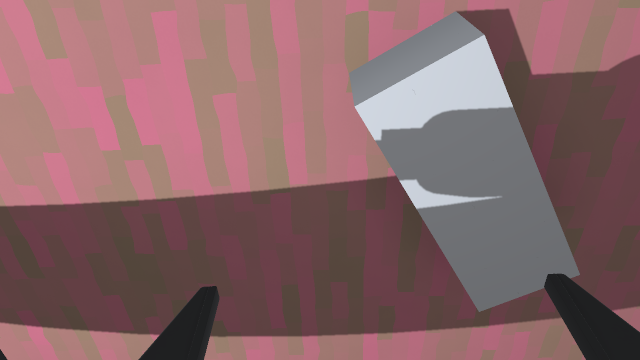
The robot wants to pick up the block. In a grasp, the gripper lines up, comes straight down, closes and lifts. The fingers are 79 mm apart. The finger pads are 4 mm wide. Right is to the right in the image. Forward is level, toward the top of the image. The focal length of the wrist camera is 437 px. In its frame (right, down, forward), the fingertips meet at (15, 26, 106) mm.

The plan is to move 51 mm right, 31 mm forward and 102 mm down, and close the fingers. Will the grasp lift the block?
No

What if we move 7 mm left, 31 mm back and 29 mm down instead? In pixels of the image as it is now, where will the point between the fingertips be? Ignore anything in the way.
(344, 285)

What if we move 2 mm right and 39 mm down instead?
(373, 194)

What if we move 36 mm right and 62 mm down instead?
(459, 158)

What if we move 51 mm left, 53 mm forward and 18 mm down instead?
(147, 46)

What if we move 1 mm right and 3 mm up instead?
(386, 295)

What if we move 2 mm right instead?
(389, 284)
